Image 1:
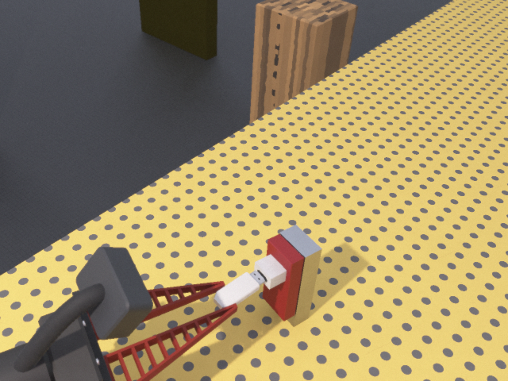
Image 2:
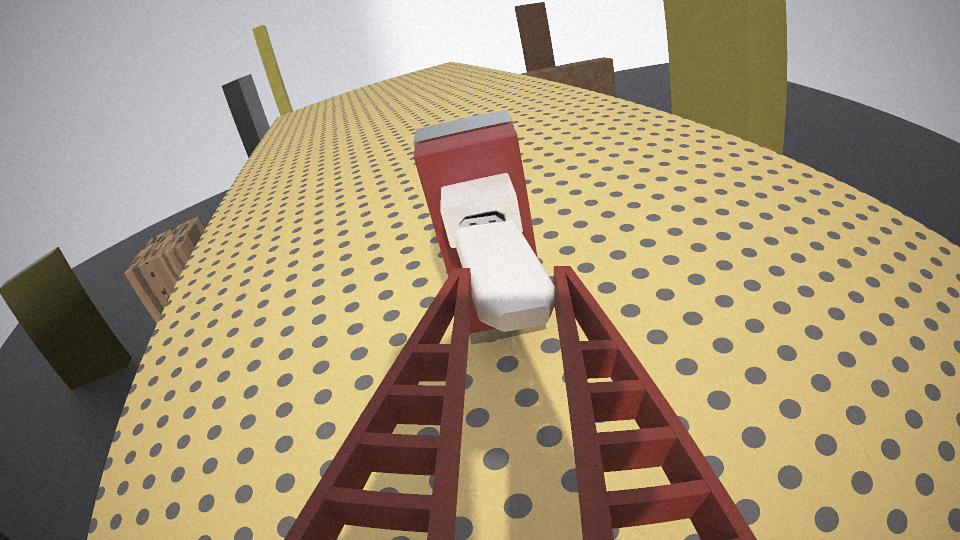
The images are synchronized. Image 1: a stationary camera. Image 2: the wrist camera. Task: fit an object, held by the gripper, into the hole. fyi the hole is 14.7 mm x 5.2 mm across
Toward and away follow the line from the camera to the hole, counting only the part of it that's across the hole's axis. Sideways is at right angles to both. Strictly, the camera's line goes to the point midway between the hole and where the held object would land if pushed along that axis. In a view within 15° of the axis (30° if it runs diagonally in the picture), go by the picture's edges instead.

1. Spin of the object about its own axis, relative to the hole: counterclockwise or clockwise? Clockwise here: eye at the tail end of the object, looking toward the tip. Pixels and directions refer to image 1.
clockwise

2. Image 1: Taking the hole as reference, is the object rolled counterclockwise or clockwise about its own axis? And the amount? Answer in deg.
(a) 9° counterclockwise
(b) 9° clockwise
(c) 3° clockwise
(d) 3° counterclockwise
b

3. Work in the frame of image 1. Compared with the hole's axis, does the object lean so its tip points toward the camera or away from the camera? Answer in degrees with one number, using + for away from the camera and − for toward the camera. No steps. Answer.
+4

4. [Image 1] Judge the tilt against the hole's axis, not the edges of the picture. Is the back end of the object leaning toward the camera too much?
Yes

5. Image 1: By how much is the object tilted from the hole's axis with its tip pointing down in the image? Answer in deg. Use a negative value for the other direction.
-6

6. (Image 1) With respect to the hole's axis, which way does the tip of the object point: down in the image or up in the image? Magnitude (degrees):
up, 6°
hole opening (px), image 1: (262, 275)
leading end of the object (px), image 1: (259, 275)
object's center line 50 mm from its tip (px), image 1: (217, 304)
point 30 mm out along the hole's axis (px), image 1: (235, 289)
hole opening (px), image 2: (482, 221)
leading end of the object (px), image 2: (480, 223)
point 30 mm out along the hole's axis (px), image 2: (491, 272)
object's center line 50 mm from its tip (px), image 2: (524, 318)
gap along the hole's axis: 2 mm
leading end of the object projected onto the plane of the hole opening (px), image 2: (479, 220)
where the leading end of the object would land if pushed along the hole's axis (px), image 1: (261, 274)

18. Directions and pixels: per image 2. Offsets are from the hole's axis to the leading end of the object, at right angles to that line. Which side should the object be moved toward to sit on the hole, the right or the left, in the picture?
right

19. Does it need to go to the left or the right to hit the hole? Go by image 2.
right

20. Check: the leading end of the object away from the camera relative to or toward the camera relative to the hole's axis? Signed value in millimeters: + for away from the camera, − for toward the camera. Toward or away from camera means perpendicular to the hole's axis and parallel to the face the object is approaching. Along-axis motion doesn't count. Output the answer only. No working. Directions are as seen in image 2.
0

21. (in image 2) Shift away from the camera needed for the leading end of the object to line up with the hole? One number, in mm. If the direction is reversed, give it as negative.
0
